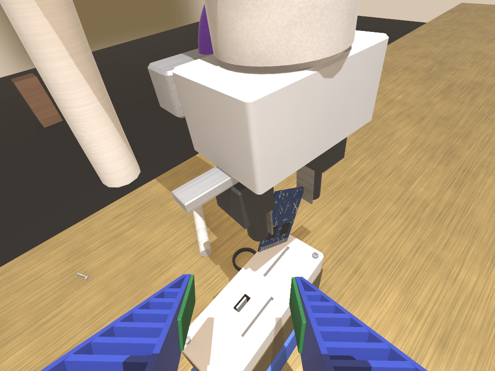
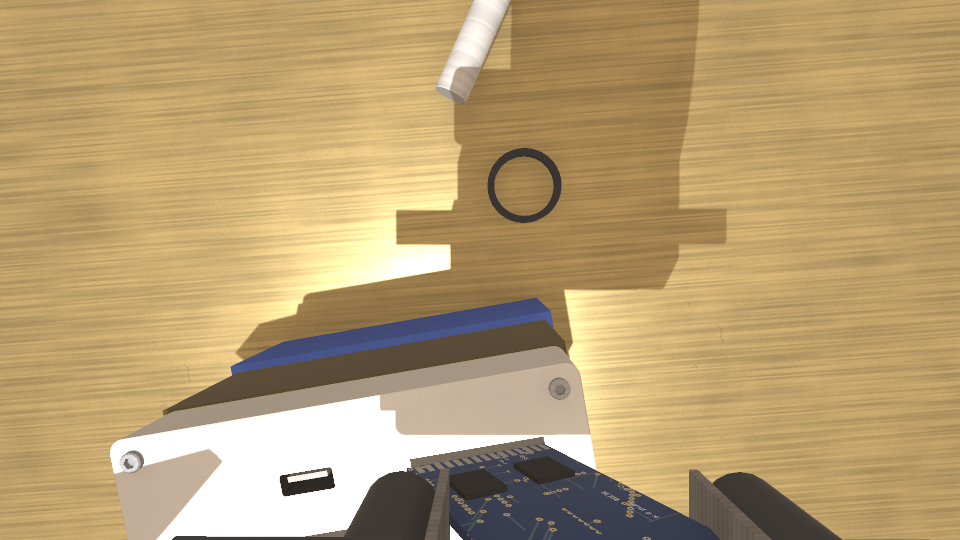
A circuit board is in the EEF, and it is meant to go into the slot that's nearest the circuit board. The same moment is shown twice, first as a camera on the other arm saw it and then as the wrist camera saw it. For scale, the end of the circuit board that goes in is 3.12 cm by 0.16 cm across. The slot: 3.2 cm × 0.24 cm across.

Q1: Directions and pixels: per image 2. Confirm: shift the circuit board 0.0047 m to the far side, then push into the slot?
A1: Not yet. Tilt the circuit board's tail end 26 deg left and 5 deg to the far side, pivoting on its tip. Turn it 10 deg counterclockwise, as seen from its tail end. Then make that move, and push it straight in.
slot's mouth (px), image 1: [277, 260]
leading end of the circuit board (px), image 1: [272, 246]
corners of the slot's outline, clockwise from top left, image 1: [287, 246], [290, 247], [265, 277], [262, 275]
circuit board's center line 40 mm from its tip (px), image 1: [287, 198]
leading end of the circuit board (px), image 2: [479, 458]
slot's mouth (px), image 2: [477, 452]
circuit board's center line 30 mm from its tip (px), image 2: [563, 518]
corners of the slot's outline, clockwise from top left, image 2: [409, 459], [543, 436], [545, 446], [411, 469]
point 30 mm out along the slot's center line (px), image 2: [476, 522]
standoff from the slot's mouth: 0.0142 m
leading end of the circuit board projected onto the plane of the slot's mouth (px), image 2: [479, 433]
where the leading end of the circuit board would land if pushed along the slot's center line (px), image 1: [273, 256]
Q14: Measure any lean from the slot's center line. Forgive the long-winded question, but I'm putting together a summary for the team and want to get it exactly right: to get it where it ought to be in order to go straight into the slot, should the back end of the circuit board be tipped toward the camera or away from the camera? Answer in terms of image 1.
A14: Toward
